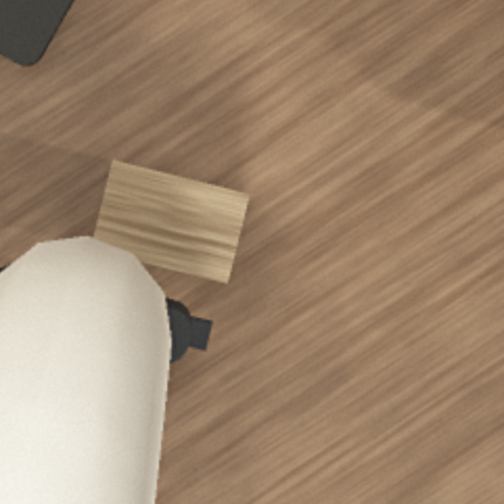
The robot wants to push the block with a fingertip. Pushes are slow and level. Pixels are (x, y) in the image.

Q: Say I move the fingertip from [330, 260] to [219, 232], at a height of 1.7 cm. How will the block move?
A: It slides along with almost no turn.
